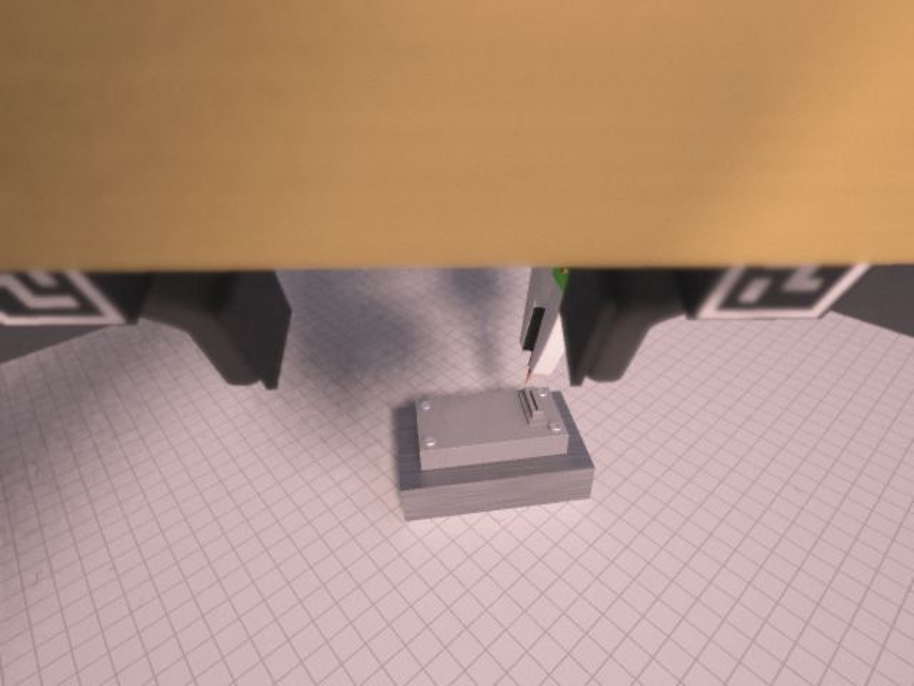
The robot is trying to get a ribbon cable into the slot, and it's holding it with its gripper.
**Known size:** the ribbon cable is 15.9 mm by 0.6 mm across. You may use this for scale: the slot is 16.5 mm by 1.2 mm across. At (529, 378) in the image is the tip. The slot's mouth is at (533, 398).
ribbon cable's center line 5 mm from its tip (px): (530, 371)
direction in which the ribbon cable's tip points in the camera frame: [-0.12, 0.82, 0.56]
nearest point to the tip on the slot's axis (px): (533, 389)
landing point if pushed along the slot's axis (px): (528, 388)
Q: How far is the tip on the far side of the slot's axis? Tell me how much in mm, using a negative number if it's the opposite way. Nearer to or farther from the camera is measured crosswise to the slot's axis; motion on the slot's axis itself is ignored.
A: 8
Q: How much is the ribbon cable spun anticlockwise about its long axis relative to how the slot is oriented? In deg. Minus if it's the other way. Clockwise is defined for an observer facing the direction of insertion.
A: -29.8
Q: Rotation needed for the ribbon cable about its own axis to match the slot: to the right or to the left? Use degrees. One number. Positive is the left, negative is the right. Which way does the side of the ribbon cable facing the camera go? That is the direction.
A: -29.8
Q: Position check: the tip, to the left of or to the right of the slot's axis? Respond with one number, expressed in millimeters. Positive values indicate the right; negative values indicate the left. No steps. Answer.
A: -3
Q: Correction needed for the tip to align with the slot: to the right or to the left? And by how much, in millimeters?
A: right, 3 mm
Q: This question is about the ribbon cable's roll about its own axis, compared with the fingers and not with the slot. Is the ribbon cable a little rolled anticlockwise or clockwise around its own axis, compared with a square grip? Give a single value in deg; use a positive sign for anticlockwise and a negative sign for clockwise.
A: -29.8
